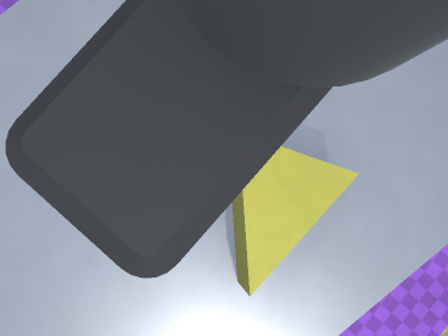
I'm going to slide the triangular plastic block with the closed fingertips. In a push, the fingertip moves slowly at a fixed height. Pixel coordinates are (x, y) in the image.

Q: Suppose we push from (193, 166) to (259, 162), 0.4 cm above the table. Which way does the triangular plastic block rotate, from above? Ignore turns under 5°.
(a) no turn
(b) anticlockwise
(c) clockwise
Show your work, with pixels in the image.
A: In the image, it goes mostly right.
The center of mass is at (273, 199). Projected to the push's height, it's at (267, 199).
The push's line passes above the center of mass.
Pushing right, above the center of mass, turns it clockwise.
Answer: c
